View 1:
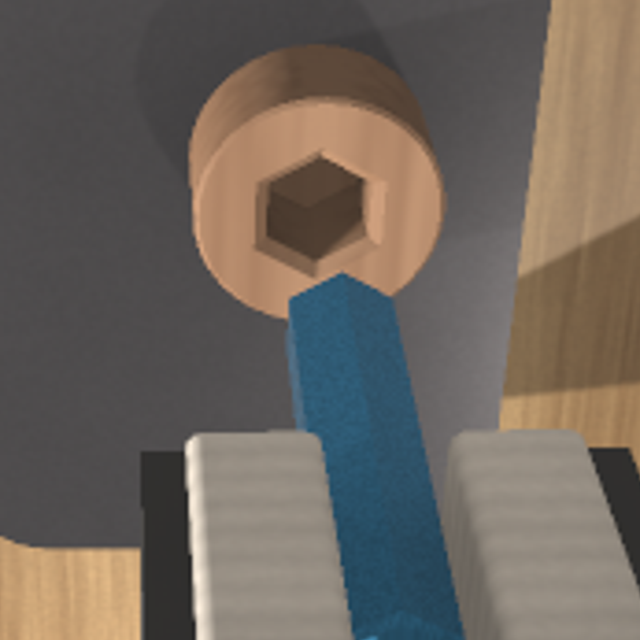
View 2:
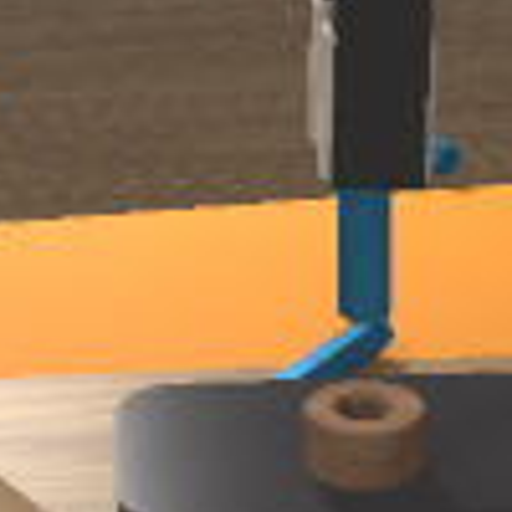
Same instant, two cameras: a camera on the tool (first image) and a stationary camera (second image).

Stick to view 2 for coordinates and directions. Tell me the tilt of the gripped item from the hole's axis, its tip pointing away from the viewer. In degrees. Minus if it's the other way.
0

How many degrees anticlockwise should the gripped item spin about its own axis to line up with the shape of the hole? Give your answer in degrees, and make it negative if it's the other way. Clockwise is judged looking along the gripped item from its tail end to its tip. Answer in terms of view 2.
0
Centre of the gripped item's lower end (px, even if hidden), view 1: (338, 319)
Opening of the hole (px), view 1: (319, 215)
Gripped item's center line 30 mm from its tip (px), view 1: (379, 565)
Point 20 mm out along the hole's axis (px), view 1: (342, 342)
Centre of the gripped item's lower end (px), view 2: (365, 316)
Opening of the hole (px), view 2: (364, 406)
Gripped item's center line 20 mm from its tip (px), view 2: (365, 203)
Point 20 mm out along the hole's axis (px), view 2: (365, 298)
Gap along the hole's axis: 17 mm
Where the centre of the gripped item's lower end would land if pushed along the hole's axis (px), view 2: (364, 406)
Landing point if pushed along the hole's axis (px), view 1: (319, 215)
